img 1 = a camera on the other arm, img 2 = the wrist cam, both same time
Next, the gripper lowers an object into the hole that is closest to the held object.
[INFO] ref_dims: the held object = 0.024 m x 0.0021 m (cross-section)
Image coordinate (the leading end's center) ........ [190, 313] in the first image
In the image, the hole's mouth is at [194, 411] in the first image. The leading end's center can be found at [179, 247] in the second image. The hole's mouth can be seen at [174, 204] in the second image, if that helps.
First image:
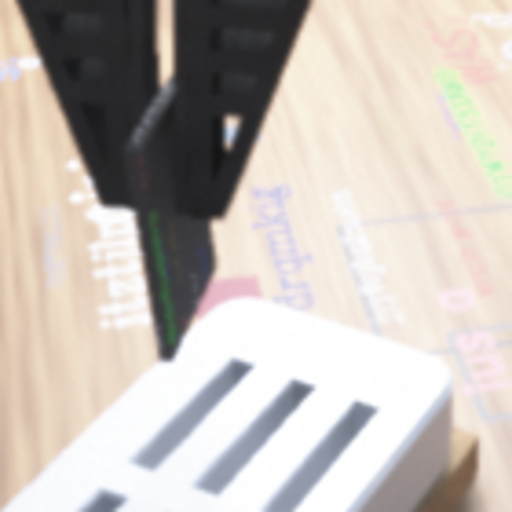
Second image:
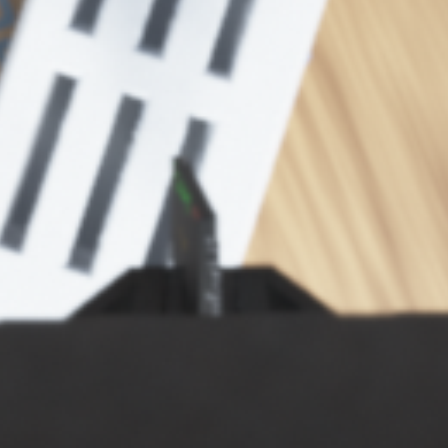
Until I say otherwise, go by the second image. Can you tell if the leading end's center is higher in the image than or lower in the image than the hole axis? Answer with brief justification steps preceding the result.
Leading end at [179, 247], hole at [174, 204]
Gap along the axis ≈ 15.1 mm
Pushed straight in, it lands at [178, 221]
Its miss has a component of 16.9 px down in the image
Scale that way ≈ 7.08 px/mm
Offset = 16.9 / 7.08 = 2.4 mm
=> lower

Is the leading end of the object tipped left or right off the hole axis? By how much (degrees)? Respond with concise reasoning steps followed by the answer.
Leading end at [179, 247]
20 mm back along its center line: [197, 297]
If it were straight, that would be at [180, 292]
The difference has a component of 16.8 px right
At about 8.86 px/mm, that's 16.8 / 8.86 = 1.9 mm
Its back end leans asin(1.9 / 20) = 5° that way, so its leading end points left
=> 5° left

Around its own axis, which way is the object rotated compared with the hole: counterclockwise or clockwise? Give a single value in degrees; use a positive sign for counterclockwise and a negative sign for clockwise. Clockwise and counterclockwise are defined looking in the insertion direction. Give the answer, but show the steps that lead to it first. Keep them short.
Across its leading end, its midline runs from [171, 248] to [187, 247]
Matched to the hole, that would run from [171, 245] to [186, 250]
So it's rolled about 19° counterclockwise
=> 19

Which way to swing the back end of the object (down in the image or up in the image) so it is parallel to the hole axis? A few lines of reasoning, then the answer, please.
Leading end at [179, 247]
20 mm back along its center line: [197, 297]
If it were straight, that would be at [180, 292]
The difference has a component of 5.7 px down in the image
At about 9.01 px/mm, that's 5.7 / 9.01 = 0.6 mm
Its back end leans asin(0.6 / 20) = 2° that way, so its leading end points up in the image
=> up
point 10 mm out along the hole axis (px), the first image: [190, 354]
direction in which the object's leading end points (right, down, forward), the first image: [0.08, 0.89, 0.45]
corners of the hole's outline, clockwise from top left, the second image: [190, 113], [215, 122], [159, 296], [133, 287]
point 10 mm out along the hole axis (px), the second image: [175, 220]
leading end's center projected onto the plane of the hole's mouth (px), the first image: [195, 400]
